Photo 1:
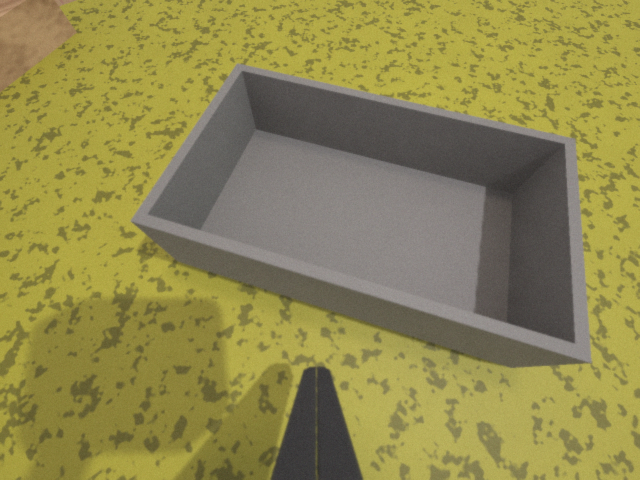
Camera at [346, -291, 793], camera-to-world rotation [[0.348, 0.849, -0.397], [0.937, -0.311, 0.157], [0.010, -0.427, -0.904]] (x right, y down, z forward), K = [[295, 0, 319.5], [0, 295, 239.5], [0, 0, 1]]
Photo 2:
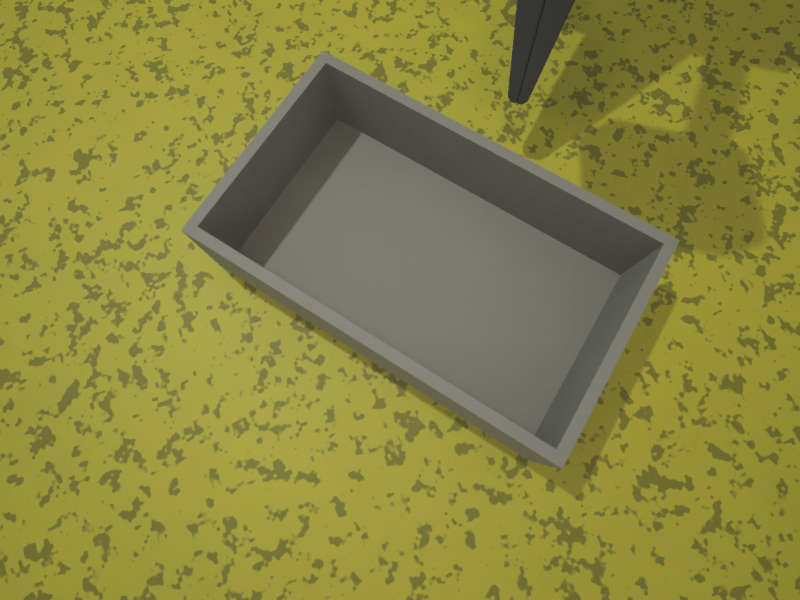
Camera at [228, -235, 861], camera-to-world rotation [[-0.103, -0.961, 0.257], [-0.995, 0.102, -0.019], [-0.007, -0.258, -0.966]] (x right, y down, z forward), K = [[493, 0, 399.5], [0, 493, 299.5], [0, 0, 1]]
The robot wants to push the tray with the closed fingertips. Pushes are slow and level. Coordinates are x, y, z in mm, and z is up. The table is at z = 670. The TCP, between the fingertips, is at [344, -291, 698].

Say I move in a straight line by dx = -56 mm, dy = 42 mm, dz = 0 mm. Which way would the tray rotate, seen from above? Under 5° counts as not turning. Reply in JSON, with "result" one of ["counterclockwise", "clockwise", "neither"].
{"result": "neither"}

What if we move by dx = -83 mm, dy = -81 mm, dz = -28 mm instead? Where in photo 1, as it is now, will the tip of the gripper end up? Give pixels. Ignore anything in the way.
[83, 253]
